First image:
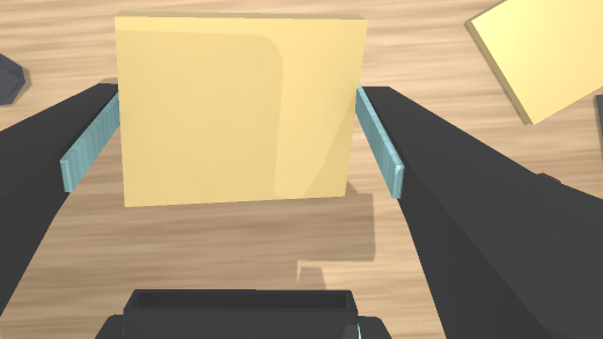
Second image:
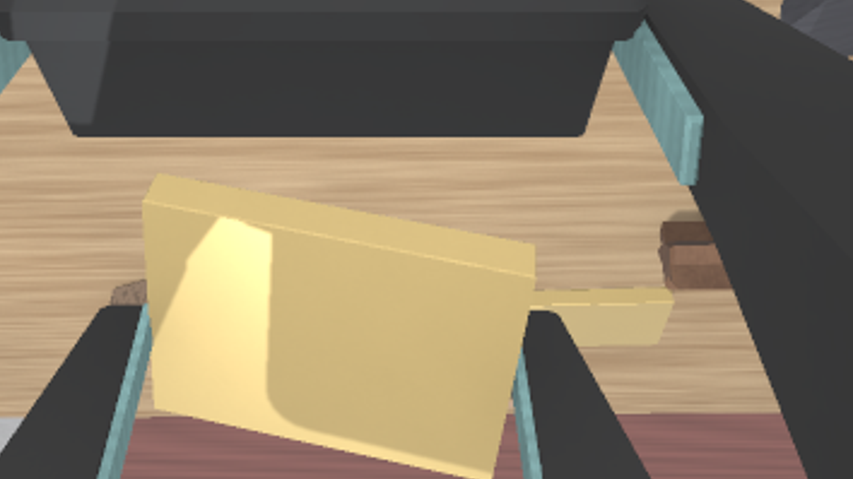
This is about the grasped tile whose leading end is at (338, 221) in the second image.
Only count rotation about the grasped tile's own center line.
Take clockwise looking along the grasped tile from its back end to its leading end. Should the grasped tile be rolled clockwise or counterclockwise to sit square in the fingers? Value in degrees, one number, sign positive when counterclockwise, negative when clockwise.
-9.5
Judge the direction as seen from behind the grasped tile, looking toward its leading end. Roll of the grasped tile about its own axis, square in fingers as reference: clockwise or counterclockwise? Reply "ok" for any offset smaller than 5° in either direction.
counterclockwise
